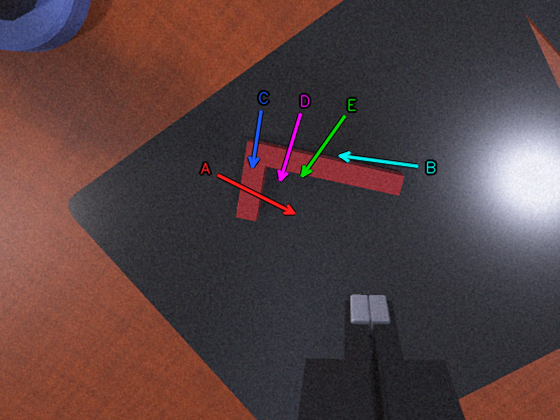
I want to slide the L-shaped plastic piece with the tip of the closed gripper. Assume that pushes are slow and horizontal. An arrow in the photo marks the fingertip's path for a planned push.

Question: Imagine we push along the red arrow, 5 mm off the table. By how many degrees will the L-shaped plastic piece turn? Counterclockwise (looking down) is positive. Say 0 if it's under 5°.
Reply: 29
